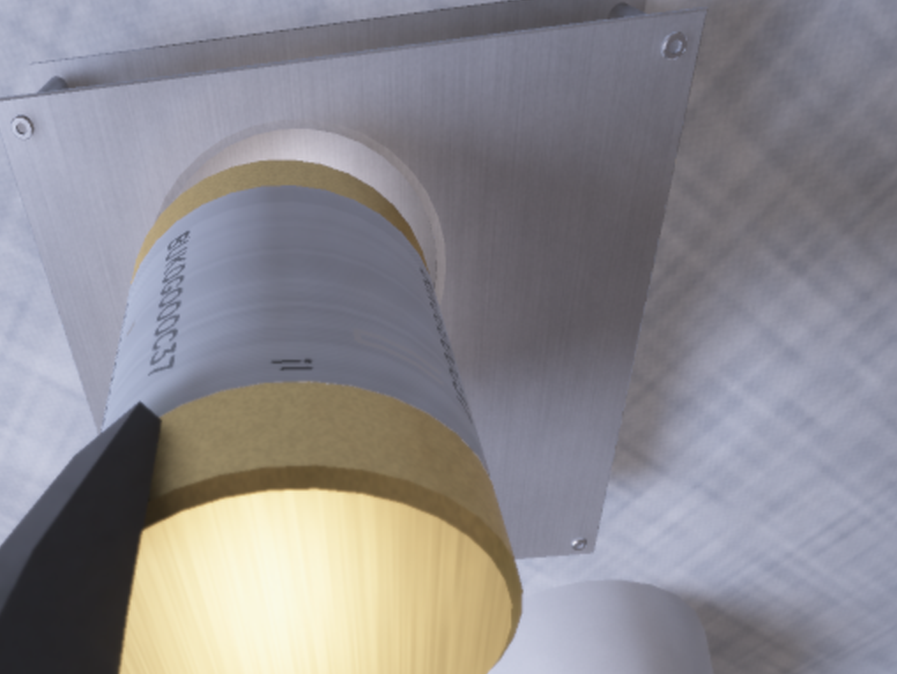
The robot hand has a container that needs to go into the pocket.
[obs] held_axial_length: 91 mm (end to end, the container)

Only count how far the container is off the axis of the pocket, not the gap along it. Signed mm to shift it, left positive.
-3.6 mm
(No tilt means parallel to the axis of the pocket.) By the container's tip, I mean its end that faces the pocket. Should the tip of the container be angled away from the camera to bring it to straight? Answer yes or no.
yes
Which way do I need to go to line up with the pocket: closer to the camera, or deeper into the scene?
Deeper into the scene.
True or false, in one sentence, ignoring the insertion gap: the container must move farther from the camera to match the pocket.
True, it must move farther from the camera.
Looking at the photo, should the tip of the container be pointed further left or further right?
It should be pointed further right.
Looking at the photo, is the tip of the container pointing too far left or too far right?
It's pointing too far left.
